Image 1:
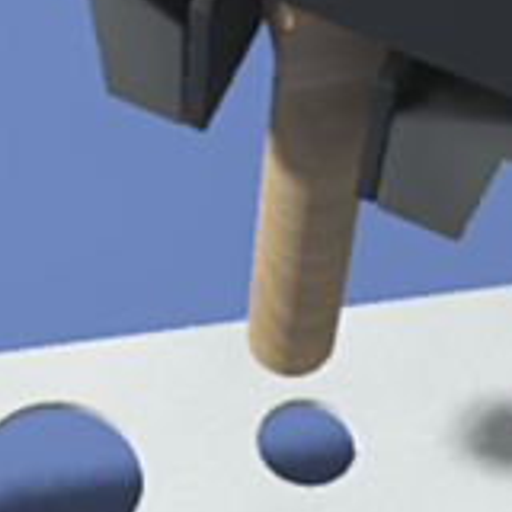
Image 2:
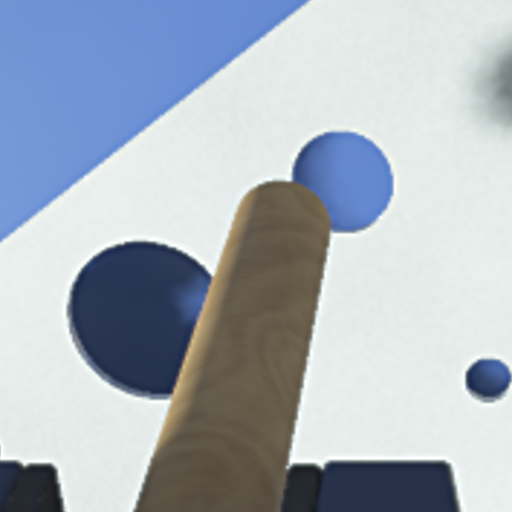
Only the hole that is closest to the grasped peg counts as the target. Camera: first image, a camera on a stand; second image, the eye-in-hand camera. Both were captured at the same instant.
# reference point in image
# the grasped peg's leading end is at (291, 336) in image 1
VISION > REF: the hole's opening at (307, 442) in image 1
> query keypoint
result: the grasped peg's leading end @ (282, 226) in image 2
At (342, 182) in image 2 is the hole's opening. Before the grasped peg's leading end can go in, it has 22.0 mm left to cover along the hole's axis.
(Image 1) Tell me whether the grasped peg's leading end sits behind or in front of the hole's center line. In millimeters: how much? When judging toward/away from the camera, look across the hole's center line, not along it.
behind, 1.3 mm
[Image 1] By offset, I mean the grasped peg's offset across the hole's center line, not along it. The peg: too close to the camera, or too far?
Too far
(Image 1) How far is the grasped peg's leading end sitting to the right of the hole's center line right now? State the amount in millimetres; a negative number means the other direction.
-3.9
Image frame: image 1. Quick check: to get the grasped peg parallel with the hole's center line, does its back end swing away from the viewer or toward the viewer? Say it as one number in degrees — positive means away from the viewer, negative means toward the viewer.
8
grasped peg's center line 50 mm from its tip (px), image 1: (318, 139)
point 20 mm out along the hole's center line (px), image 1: (321, 359)
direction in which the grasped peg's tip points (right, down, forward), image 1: [0.01, 0.47, 0.88]
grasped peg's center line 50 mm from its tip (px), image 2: (218, 471)
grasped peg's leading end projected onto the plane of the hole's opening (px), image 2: (308, 181)
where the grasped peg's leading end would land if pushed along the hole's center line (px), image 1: (277, 428)
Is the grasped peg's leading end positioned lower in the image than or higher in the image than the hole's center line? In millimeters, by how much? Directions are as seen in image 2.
higher, 0.2 mm
